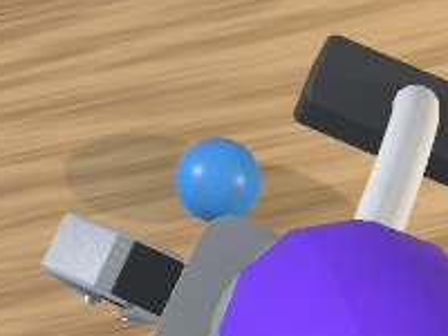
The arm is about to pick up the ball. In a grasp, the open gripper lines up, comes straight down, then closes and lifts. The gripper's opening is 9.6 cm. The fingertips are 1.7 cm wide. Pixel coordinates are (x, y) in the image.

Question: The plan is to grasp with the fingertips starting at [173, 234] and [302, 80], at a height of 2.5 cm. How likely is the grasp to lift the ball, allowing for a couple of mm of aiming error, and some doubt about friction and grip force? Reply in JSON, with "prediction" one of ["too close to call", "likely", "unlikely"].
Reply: {"prediction": "likely"}
